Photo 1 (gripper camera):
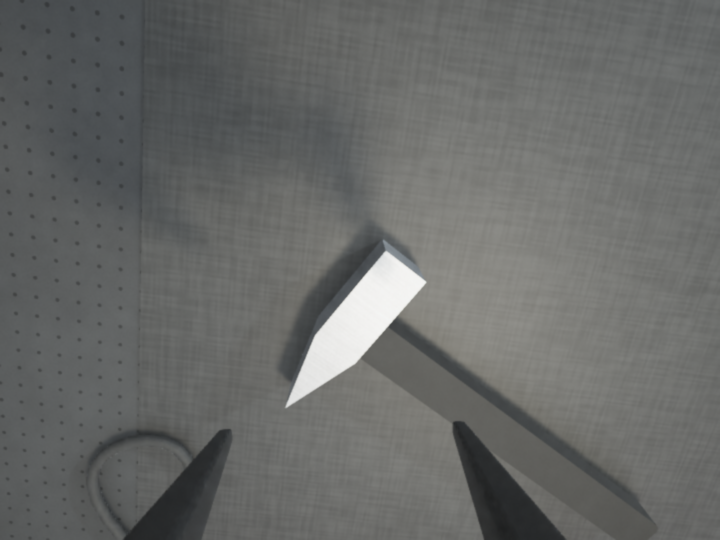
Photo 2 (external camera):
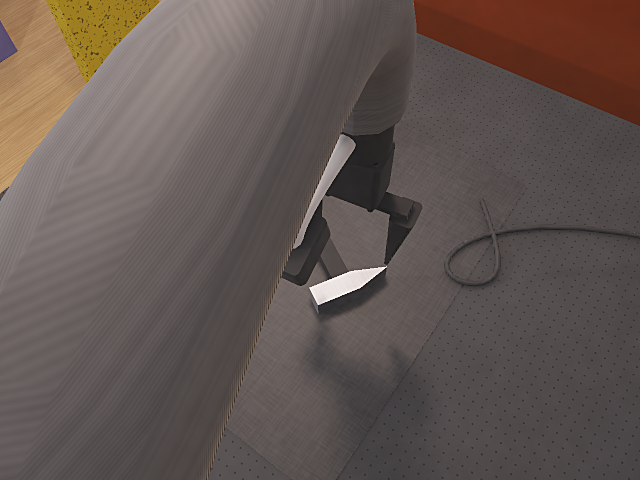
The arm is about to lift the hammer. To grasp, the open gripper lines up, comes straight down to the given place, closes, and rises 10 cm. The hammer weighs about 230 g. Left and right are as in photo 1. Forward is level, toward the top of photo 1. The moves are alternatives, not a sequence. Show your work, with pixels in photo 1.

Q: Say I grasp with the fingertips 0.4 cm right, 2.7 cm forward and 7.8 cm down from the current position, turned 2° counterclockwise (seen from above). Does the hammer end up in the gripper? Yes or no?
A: Open fingertips: (280, 265) and (426, 256)
Their height above the table: 0.3 cm
Way in: clear.
The fingers overlap it by 1.7 cm from their tips.
They meet a corner or a slope.
That's too steep for friction to hold.
Answer: No

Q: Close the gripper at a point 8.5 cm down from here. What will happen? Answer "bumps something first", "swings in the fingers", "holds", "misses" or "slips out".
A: Open fingertips: (276, 317) and (413, 312)
Their height above the table: -0.4 cm
Way in: a finger hits the table at (414, 313).
Answer: bumps something first

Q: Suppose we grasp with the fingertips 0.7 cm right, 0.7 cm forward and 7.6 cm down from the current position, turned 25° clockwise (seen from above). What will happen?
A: Open fingertips: (294, 280) and (426, 334)
Their height above the table: 0.6 cm
Way in: clear.
The fingers overlap it by 1.5 cm from their tips.
Width at the pads: 2.7 cm
Once gripped, the pads press on it about 15° from head-on.
Weight: about 230 g
Center of mass: (376, 333), 0.8 cm horizontally from the middle of where it's gripped
The pads can hold that.
Answer: It's held firmly, and lifts cleanly.
